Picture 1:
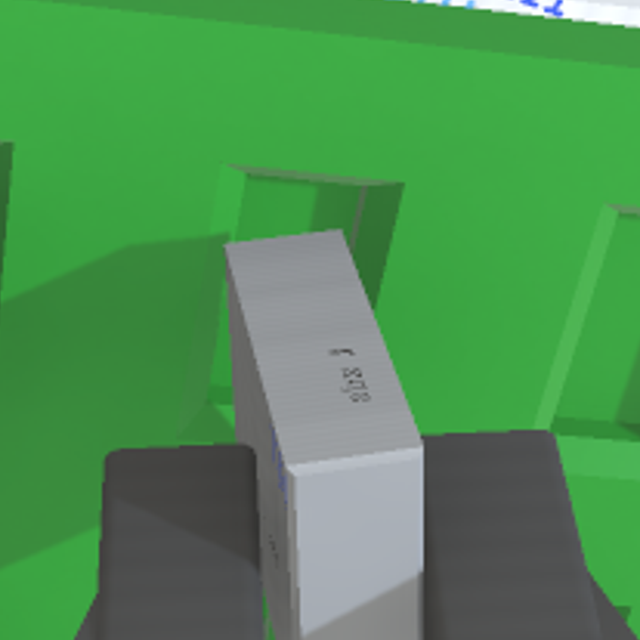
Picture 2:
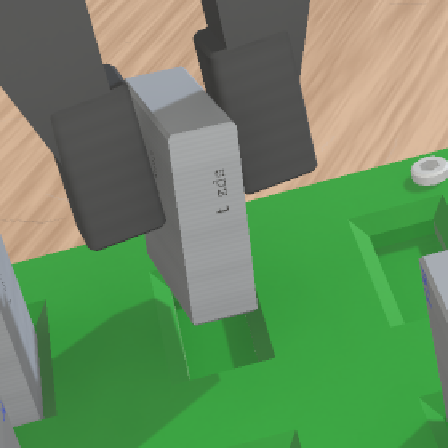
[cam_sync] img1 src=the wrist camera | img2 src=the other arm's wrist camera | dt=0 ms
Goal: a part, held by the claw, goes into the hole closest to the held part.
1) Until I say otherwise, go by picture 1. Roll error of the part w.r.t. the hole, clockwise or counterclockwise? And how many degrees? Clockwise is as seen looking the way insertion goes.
Counterclockwise, 10°
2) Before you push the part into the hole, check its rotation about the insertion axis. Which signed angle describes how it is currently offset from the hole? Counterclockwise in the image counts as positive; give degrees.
+10°
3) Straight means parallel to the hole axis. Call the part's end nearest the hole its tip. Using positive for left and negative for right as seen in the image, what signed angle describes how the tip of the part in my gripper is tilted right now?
8°
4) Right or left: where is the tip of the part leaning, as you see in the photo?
left
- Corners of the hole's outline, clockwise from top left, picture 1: (247, 190), (370, 203), (319, 431), (206, 421)
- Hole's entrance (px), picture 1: (284, 317)
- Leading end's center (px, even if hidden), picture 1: (286, 357)
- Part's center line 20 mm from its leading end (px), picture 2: (179, 126)
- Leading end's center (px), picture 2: (200, 283)
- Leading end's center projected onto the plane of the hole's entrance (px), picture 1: (283, 316)
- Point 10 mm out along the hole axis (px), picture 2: (190, 244)
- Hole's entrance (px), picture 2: (209, 312)
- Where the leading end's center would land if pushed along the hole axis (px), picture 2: (208, 312)
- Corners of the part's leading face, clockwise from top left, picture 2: (151, 257), (204, 244), (253, 311), (196, 325)
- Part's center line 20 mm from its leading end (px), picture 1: (347, 559)
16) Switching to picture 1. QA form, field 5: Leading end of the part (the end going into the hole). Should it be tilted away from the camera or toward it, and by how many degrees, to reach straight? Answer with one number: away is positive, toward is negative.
-4°
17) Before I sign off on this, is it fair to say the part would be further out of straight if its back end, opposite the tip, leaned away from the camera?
No
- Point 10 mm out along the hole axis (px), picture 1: (291, 414)
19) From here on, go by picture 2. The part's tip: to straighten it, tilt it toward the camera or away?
Away, by 5°.
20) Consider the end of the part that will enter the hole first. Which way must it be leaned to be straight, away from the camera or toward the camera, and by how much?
Away from the camera, 5°
